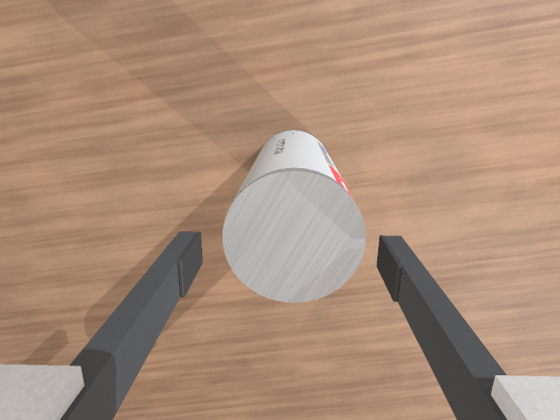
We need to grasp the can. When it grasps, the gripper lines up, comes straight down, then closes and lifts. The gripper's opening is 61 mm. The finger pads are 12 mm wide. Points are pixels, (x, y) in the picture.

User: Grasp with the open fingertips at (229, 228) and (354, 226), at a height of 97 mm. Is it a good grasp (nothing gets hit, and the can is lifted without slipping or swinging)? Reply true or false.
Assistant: true
